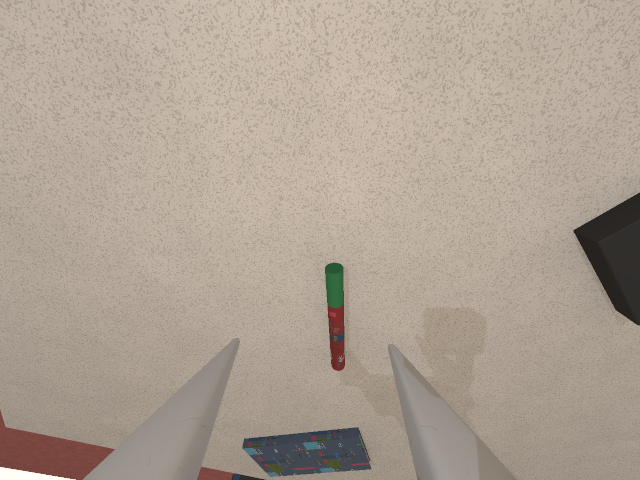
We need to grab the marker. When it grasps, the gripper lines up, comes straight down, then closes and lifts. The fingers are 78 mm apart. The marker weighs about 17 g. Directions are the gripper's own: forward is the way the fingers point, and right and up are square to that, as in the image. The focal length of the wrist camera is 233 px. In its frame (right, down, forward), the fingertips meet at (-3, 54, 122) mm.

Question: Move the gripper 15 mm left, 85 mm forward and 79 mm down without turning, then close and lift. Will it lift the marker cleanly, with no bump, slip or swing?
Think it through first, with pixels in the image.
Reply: Open fingertips: (261, 317) and (338, 320)
Their height above the table: 10 mm
Way in: a finger hits the marker at (339, 326).
Answer: No.

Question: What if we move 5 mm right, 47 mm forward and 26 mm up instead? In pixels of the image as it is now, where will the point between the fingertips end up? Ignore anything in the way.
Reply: (326, 253)

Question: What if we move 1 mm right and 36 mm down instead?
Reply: (314, 381)

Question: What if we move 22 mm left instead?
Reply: (271, 341)

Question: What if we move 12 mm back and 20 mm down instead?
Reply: (312, 389)
